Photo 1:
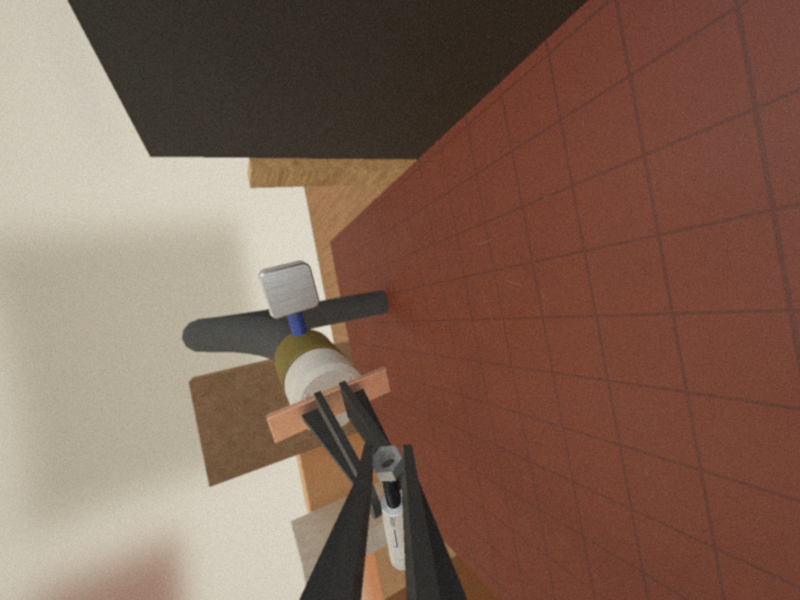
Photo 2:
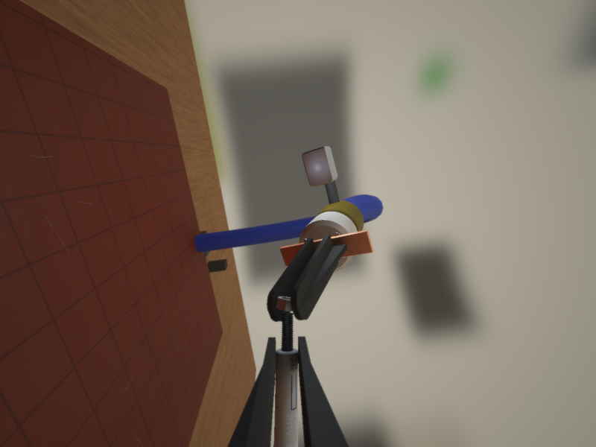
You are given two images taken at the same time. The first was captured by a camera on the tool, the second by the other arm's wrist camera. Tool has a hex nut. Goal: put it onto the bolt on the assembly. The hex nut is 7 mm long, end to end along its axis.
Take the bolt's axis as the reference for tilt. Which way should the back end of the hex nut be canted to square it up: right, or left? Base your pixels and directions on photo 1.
It should be canted right.
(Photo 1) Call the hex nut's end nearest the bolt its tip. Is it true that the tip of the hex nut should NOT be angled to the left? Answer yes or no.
no
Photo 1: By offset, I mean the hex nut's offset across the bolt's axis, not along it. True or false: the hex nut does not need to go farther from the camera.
True
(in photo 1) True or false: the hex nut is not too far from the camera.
False
